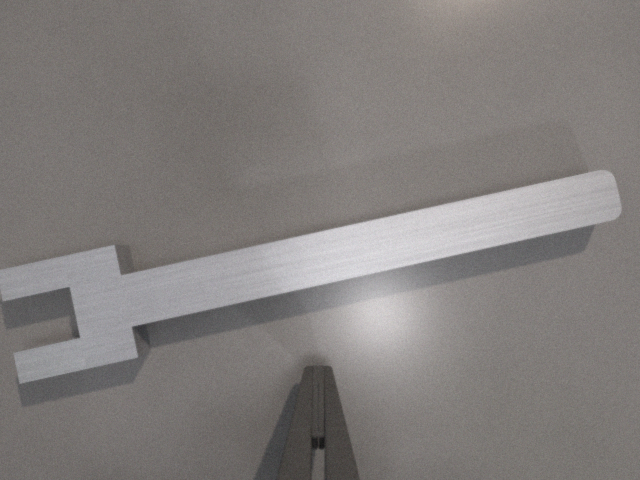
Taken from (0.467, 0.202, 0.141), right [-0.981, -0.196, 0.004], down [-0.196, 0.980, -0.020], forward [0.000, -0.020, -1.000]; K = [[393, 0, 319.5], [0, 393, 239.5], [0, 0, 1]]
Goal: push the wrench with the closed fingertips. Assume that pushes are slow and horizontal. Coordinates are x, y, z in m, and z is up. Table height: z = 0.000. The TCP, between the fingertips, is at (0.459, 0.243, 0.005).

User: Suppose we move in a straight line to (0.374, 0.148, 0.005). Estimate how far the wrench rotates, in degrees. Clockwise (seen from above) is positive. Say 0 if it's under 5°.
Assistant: -9

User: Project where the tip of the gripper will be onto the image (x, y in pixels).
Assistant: (611, 147)

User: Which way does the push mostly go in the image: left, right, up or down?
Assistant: right

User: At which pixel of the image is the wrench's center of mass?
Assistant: (288, 264)

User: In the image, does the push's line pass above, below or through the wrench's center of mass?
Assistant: Below it
